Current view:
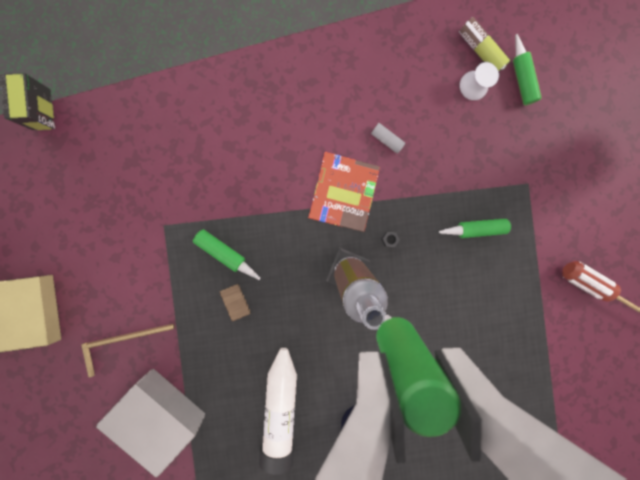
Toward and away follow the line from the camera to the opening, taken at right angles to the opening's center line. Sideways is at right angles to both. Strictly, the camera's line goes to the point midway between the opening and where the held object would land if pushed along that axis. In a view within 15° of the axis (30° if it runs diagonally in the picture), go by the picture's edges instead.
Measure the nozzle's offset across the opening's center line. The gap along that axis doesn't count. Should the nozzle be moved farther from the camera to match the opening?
Yes
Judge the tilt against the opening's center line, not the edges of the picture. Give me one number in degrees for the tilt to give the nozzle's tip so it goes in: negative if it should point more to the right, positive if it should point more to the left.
+3°
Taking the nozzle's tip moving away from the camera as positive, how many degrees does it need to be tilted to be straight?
-4°
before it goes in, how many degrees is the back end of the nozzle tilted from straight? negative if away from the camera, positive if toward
+4°
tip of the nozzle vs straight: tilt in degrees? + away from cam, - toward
+4°
